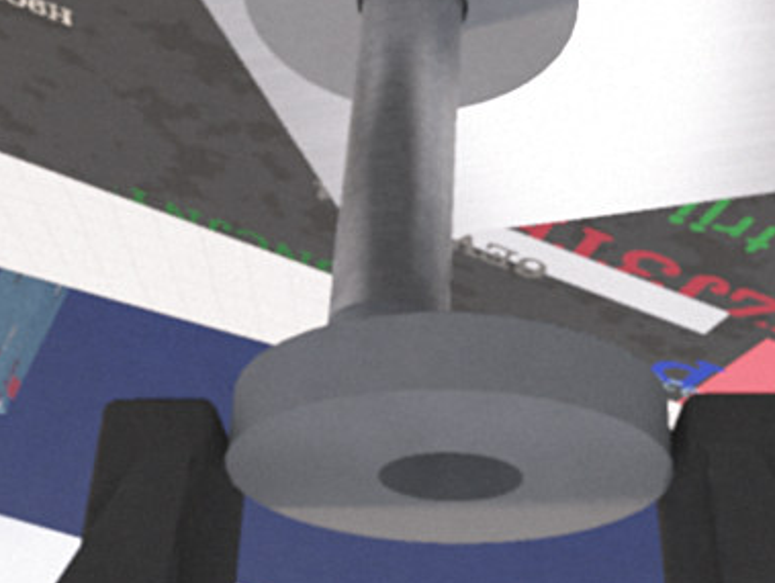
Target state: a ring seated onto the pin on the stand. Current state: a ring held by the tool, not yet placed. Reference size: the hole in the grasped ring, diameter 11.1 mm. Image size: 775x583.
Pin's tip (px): x=387, y=330
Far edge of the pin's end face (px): x=387, y=358
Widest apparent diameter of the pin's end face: 122 px
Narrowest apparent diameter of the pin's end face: 58 px
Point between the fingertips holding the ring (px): x=451, y=438
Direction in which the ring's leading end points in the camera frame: [0.00, -0.84, 0.55]
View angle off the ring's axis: 68°
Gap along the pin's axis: 6.8 mm
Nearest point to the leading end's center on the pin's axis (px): x=381, y=407
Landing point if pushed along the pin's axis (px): x=456, y=329

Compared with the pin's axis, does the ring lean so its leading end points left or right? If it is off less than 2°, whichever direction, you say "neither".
neither

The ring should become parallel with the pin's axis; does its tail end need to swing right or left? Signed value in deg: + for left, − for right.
0

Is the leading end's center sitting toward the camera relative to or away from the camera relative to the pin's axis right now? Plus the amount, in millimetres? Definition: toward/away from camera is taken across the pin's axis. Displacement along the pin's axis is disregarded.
Toward, 0.8 mm

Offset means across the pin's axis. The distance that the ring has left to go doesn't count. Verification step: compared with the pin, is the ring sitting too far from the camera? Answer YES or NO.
NO

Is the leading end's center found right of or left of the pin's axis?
Right

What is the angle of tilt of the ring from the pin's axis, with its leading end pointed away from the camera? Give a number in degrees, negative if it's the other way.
-3

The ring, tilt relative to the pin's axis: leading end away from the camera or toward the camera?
Toward
